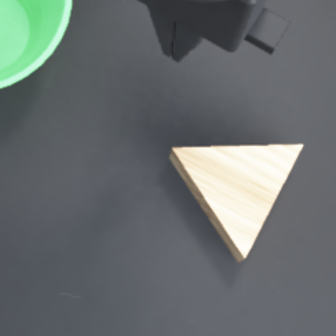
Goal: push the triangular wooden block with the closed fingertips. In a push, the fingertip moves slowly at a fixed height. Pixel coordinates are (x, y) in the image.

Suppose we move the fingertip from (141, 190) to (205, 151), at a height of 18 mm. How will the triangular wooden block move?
It slides, and turns clockwise by about 30° (seen from above).
